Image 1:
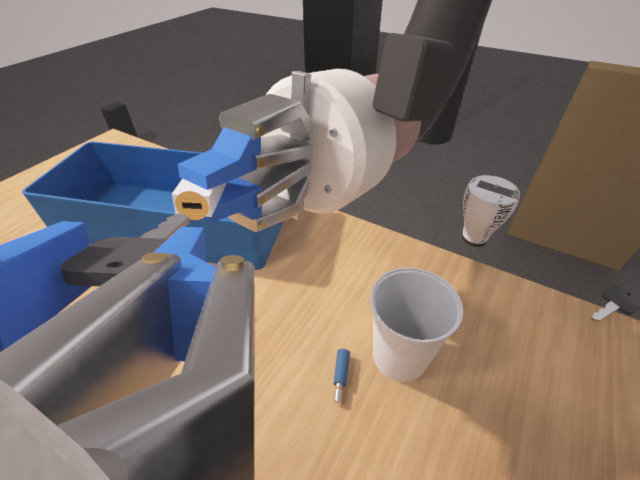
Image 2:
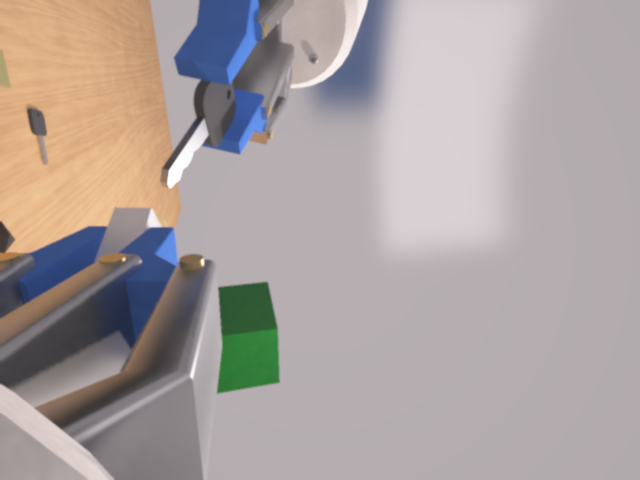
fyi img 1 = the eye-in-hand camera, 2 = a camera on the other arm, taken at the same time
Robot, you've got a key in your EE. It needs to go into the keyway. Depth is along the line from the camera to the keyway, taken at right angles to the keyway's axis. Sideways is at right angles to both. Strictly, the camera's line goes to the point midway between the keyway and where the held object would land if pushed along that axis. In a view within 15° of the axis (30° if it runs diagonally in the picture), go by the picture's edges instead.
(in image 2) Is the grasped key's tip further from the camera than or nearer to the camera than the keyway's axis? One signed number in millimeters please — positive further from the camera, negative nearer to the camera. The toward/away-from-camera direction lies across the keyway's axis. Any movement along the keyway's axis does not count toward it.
-1.7

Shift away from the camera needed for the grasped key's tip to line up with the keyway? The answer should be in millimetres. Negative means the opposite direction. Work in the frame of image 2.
+1.7

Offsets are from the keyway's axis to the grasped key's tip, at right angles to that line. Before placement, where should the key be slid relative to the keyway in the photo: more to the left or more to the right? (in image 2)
It should be slid more to the left.

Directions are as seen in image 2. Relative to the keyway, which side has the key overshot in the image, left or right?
Right

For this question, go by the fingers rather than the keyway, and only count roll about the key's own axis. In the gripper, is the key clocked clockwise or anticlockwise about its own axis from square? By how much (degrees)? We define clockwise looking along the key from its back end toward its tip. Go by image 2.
0.0°

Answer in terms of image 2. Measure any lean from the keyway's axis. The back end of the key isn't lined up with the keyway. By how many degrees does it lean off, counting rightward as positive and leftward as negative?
+13.2°

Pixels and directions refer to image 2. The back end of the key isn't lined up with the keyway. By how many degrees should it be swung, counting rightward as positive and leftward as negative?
-13.2°
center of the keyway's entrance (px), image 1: x=192, y=205
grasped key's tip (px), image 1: x=180, y=217
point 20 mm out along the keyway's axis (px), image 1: x=177, y=231
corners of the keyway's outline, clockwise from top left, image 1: x=181, y=202, x=201, y=203, x=202, y=209, x=182, y=208
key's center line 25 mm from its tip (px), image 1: x=155, y=238
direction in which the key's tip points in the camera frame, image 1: [-0.04, -0.33, 0.94]
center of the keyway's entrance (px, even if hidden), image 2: x=142, y=223
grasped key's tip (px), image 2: x=164, y=184
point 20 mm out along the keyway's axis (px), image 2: x=158, y=173
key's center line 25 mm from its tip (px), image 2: x=197, y=134
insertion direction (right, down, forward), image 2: [0.02, 0.84, -0.55]
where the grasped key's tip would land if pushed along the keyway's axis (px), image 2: x=153, y=223
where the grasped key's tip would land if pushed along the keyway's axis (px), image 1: x=191, y=198

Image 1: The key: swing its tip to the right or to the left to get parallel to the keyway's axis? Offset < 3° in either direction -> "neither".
left
